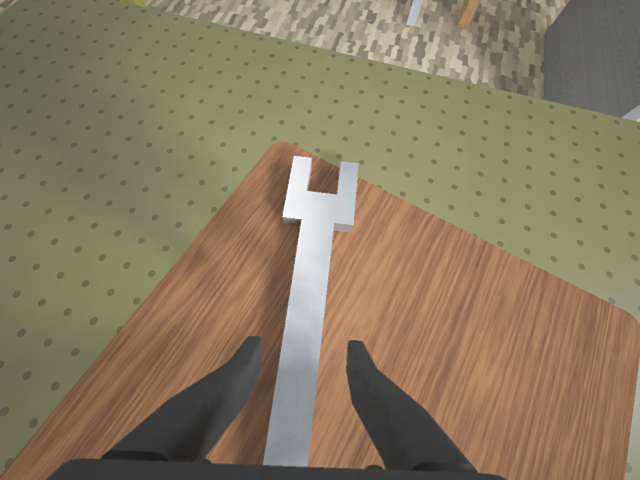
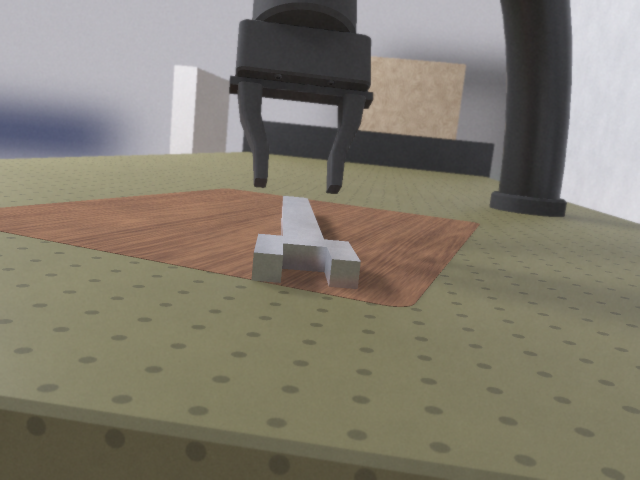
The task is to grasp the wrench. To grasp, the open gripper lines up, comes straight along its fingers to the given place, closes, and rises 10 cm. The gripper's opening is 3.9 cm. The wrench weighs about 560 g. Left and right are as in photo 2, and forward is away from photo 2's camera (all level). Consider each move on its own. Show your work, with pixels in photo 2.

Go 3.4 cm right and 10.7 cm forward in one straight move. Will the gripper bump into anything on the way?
Path of the gripper's tip: (297, 186) to (344, 180)
Height above the table: 3.1 cm to 3.1 cm
Nothing is in the way.
Answer: No.

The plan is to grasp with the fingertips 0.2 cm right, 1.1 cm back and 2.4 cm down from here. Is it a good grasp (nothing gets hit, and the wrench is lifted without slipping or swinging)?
Open fingertips: (264, 223) and (326, 228)
Their height above the table: 0.8 cm
Way in: clear.
The fingers overlap it by 0.9 cm from their tips.
Width at the pads: 2.1 cm
Once gripped, the pads press on it about 5° from head-on.
Weight: about 560 g
Center of mass: (299, 229)
The pads can hold that.
Answer: Yes
